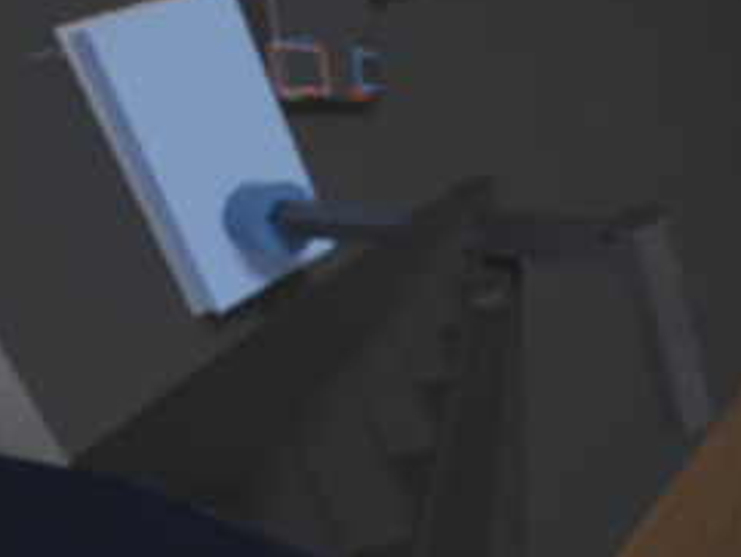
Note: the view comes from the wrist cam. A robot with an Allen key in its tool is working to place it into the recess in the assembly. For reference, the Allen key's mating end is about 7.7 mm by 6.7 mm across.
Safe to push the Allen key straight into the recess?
Yes. It's lined up and straight, so slide it straight in.
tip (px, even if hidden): (295, 219)
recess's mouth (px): (286, 219)
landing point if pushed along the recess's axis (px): (286, 218)
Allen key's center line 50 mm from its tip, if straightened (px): (481, 233)
